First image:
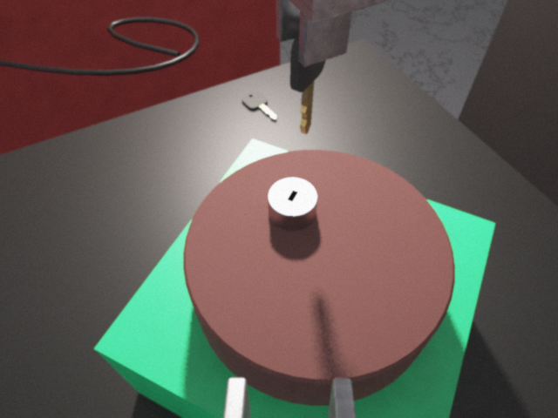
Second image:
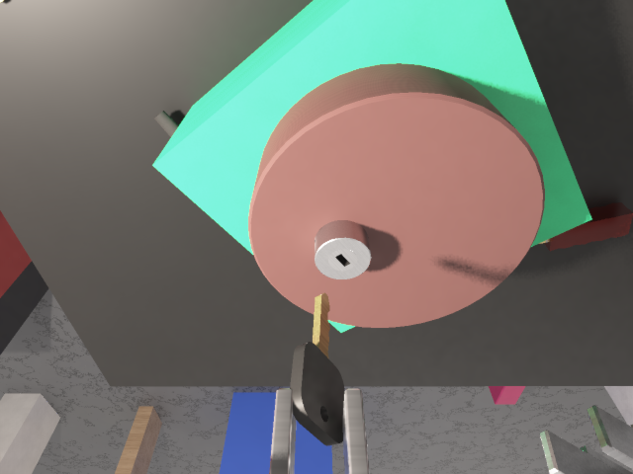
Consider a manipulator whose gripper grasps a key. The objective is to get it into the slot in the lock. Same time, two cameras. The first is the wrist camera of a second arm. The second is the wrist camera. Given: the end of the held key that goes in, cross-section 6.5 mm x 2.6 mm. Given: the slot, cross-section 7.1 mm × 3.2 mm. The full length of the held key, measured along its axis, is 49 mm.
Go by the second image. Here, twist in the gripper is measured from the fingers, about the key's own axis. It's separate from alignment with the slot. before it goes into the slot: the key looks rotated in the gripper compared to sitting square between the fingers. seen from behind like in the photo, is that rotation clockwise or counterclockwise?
counterclockwise
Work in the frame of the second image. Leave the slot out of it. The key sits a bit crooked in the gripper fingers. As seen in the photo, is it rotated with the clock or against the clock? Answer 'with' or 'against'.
against
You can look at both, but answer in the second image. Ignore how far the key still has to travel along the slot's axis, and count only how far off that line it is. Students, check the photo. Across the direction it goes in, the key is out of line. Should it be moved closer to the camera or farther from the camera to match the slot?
Farther
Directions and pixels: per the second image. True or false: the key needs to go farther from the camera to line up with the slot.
True
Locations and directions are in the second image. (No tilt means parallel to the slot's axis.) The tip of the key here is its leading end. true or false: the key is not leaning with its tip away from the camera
false
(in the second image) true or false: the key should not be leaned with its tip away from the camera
true
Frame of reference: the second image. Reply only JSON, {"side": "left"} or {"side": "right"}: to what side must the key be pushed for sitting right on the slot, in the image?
{"side": "right"}
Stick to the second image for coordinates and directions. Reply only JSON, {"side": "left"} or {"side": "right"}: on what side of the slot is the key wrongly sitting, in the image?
{"side": "left"}
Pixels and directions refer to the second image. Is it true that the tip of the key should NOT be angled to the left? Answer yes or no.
no
